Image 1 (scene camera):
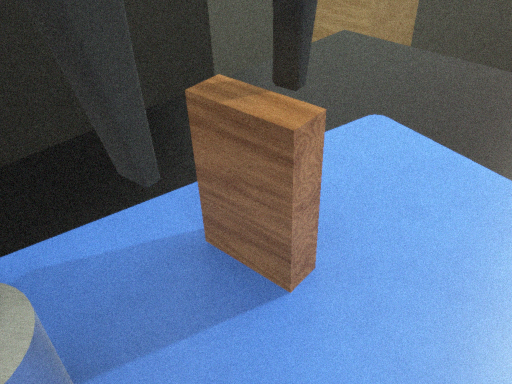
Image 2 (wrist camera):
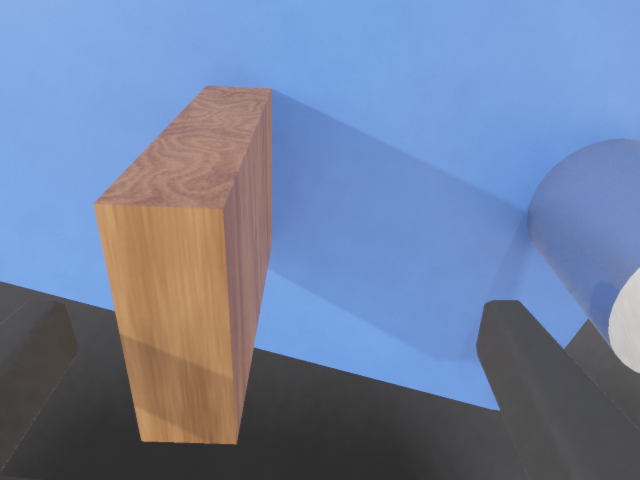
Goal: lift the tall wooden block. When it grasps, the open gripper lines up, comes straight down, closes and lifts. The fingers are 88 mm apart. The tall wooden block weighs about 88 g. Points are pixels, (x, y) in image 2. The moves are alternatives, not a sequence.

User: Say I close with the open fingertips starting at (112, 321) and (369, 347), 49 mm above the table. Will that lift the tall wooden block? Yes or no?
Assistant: No

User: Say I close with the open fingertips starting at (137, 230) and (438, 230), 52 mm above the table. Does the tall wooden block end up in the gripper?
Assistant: Yes.

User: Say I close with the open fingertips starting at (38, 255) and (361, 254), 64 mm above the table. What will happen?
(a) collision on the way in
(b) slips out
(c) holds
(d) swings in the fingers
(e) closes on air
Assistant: b

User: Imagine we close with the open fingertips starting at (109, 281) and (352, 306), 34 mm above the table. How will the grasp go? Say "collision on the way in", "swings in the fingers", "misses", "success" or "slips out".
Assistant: success

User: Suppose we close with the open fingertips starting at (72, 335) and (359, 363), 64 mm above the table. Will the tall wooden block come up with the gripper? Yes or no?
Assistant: Yes

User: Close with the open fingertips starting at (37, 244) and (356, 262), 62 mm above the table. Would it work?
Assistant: Yes.

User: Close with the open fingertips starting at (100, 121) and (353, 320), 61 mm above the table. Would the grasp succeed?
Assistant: Yes

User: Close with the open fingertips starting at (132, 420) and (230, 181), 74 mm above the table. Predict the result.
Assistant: A finger hits the tall wooden block on the way in.

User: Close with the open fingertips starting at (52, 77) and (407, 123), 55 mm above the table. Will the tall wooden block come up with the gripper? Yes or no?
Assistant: No
